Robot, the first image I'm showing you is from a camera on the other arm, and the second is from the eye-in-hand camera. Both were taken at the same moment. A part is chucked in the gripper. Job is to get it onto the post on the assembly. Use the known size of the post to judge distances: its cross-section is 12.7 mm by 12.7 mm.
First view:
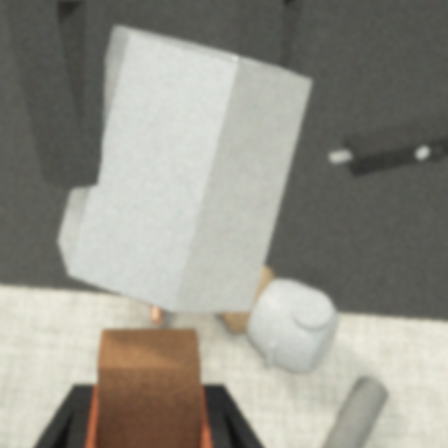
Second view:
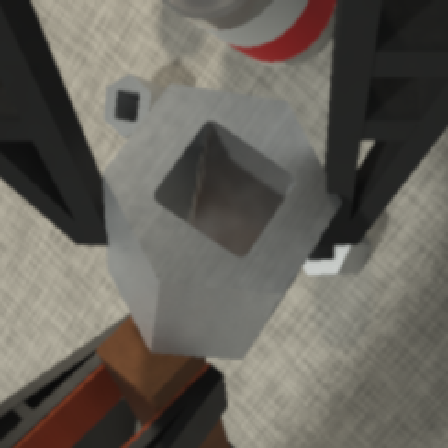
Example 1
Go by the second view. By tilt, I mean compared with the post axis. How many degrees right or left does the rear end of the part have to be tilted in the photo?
9° left.

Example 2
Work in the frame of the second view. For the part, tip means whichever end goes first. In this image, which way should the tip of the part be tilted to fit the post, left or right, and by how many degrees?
Right, 9 degrees

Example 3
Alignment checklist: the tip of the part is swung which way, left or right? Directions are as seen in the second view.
left

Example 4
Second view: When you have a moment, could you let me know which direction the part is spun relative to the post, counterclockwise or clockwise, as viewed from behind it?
Counterclockwise

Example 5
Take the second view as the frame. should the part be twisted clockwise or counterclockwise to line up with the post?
clockwise

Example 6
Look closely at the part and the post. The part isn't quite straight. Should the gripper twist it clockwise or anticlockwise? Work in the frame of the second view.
clockwise

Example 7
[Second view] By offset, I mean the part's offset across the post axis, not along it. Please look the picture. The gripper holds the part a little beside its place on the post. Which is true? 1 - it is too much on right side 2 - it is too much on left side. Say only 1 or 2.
1

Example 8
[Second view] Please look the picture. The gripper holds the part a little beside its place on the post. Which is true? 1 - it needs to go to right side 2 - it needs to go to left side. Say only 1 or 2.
2

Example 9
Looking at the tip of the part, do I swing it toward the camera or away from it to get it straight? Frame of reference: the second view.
Toward

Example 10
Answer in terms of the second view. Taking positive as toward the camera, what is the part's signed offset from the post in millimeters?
-6 mm

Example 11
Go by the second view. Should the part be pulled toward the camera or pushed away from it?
pulled
